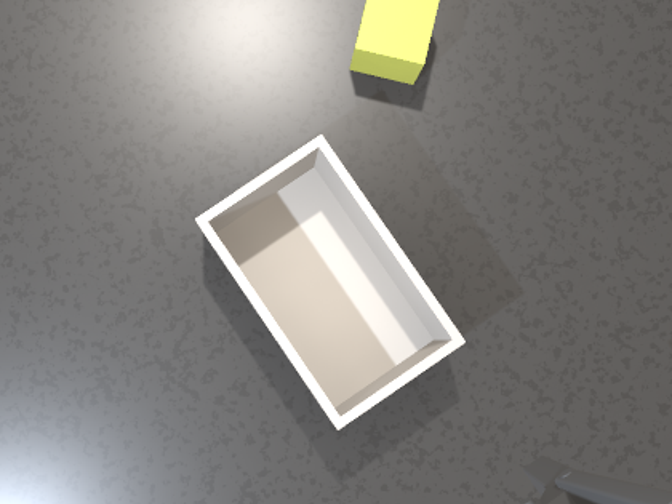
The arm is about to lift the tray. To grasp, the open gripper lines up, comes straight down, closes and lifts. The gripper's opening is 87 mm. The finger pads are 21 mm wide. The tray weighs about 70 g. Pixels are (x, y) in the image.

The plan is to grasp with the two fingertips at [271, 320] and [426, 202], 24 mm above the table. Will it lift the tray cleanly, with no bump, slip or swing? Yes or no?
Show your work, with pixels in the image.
Way in: a finger hits the tray at [286, 339].
Answer: No
